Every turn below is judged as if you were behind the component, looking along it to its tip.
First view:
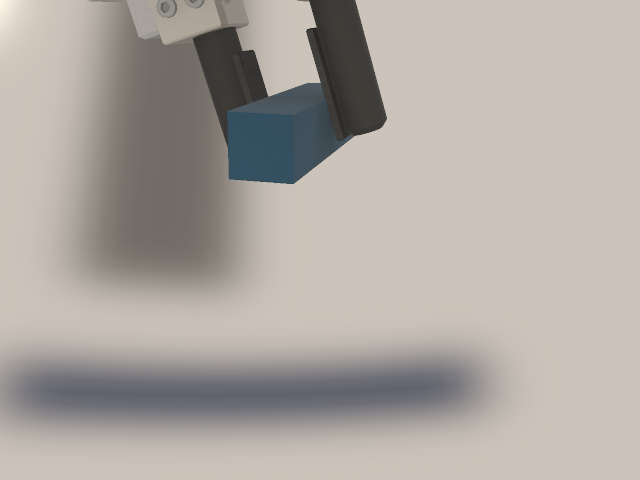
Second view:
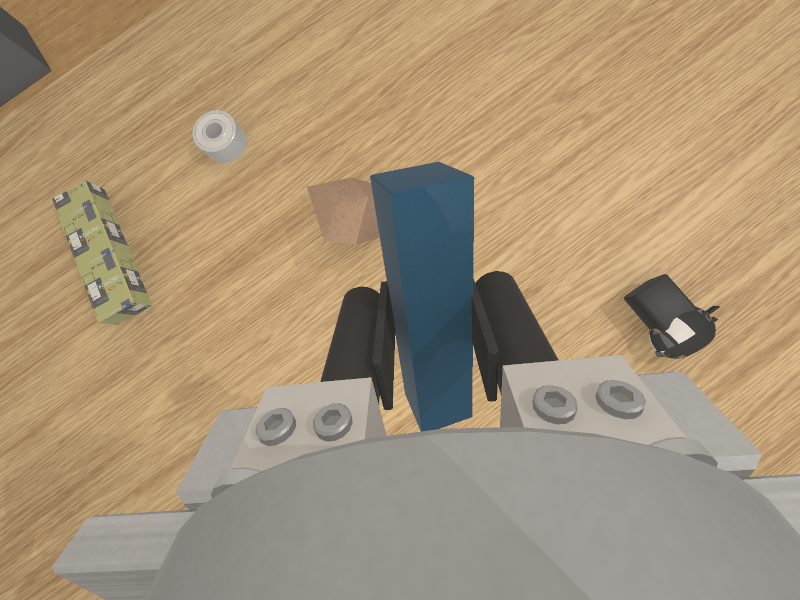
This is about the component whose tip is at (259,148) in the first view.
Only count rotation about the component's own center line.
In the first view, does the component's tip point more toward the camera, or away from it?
toward
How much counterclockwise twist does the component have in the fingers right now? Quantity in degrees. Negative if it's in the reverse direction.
18
